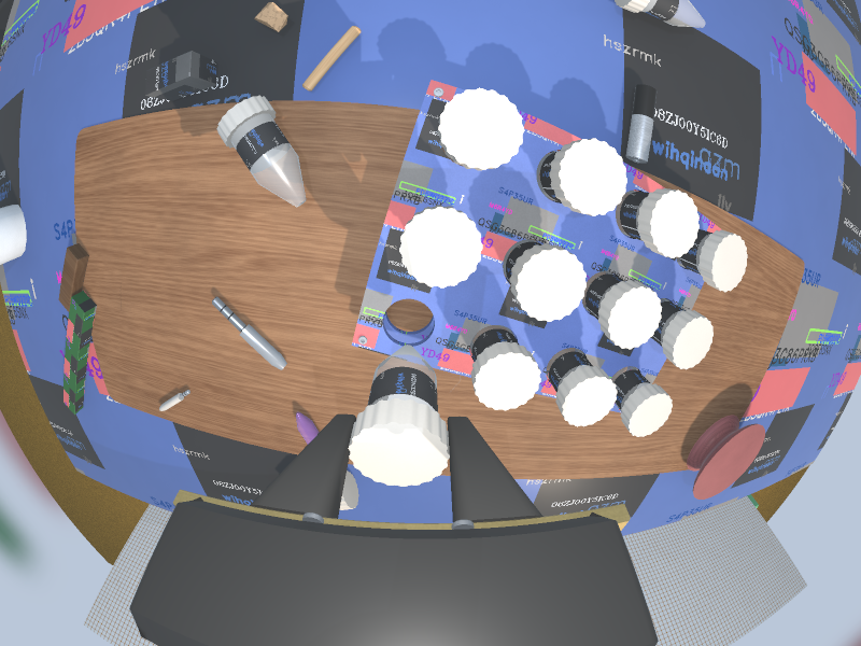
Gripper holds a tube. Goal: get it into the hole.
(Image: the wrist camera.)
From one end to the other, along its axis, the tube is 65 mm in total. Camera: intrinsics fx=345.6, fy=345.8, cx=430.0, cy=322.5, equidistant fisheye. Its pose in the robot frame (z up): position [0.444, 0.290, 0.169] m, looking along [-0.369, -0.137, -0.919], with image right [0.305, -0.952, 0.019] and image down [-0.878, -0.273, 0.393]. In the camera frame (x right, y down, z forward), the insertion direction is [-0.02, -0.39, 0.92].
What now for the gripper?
Swing the tube's back end 4.6 deg toward the camera, pivoting on its leading end. Shift the tube 0.8 mm left and 3.1 mm toward the camera. Then slide it straight in.
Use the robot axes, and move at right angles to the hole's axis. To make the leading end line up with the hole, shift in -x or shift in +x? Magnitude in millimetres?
+x, 2.9 mm
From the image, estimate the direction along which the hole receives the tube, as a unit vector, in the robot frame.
[0.00, 0.00, -1.00]
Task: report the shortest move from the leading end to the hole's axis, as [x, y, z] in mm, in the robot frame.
[2.9, 1.4, 0.0]
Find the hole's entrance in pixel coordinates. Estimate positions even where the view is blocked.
[408, 323]
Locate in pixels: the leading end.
[407, 350]
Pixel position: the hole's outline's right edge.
[434, 325]
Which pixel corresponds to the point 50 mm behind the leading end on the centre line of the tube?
[401, 425]
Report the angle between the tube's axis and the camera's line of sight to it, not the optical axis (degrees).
32.4 deg
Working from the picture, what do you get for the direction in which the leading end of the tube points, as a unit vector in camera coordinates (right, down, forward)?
[-0.01, -0.46, 0.89]
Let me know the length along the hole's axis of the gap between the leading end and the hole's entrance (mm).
25.2 mm
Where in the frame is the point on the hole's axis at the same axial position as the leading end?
[406, 344]
